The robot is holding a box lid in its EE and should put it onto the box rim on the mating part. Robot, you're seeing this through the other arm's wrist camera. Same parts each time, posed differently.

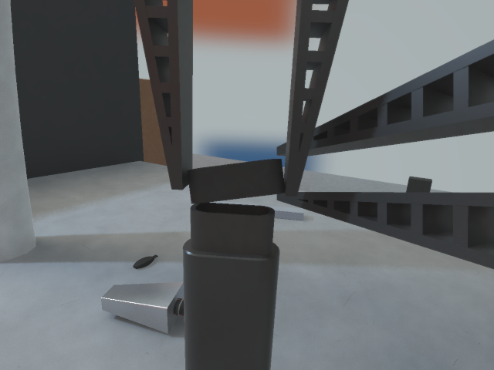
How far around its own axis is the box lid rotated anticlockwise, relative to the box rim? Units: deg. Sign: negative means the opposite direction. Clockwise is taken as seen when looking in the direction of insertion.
0
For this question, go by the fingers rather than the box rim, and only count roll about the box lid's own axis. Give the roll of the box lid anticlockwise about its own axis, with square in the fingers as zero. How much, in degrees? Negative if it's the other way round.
-1
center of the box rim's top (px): [232, 208]
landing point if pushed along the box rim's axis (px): [237, 209]

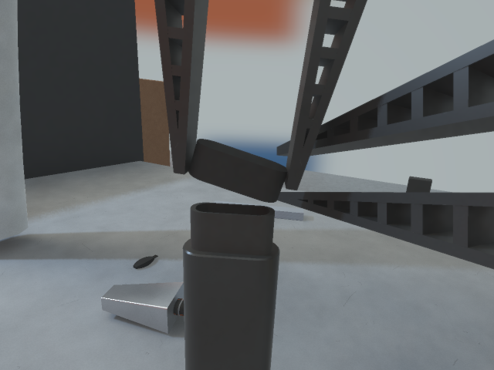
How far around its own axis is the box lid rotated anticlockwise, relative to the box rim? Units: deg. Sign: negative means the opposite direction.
0
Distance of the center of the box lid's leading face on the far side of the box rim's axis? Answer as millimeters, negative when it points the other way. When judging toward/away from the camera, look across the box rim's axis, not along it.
3.8
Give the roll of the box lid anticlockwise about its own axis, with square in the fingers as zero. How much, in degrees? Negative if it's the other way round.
0
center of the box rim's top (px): [232, 208]
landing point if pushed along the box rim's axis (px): [232, 205]

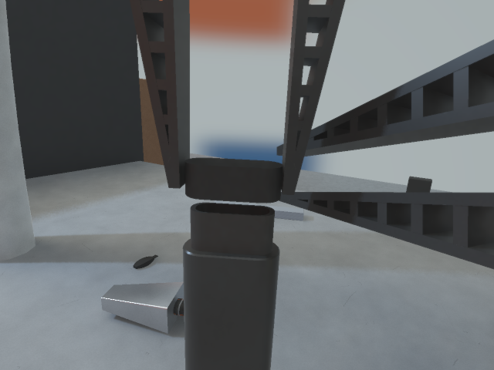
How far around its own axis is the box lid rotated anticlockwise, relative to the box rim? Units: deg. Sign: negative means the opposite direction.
0
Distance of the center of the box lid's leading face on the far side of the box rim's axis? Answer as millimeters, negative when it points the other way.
0.0
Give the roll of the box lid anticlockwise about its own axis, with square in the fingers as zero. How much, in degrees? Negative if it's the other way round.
0
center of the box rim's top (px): [232, 208]
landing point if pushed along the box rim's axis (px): [232, 208]

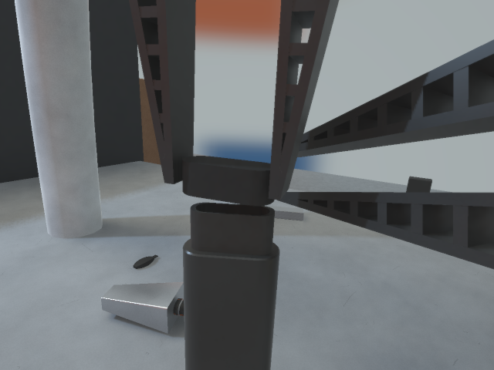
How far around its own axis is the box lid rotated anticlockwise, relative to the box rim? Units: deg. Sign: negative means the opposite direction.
-15
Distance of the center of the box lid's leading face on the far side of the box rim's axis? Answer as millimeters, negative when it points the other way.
0.2
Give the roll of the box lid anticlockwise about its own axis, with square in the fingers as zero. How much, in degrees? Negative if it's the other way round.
0
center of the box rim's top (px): [232, 208]
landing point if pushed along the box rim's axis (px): [227, 208]

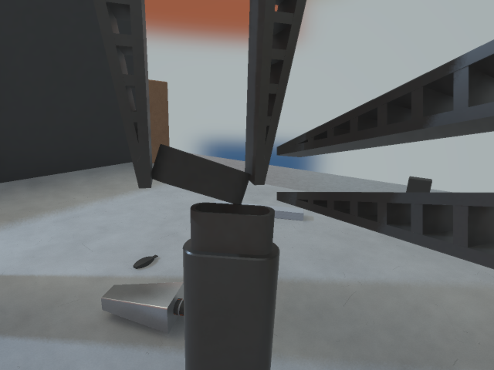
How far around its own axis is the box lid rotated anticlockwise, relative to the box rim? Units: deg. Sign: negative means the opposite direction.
18
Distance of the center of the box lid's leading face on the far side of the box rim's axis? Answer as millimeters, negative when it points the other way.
3.0
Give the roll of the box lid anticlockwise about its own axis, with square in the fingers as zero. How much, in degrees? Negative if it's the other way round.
1
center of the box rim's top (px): [232, 208]
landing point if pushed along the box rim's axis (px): [197, 206]
